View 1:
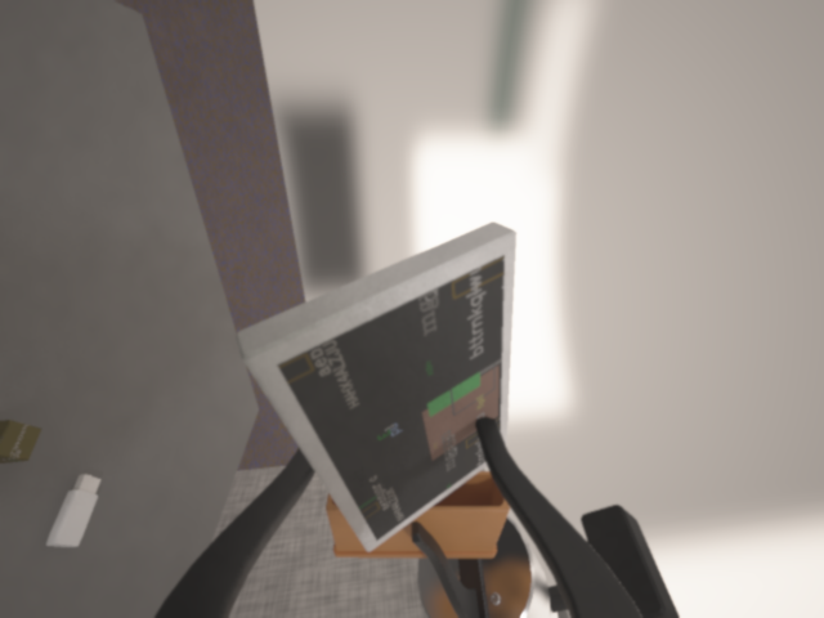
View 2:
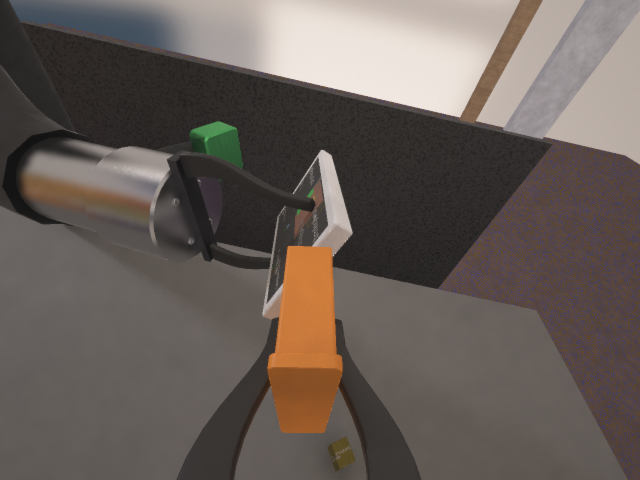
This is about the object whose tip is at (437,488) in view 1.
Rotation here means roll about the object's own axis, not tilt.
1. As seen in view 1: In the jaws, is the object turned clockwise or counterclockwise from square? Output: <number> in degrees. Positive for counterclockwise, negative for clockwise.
31
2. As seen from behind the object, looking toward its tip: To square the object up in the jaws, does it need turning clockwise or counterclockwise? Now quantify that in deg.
Clockwise, 31 deg
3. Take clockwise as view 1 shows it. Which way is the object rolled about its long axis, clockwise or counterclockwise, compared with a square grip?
Counterclockwise
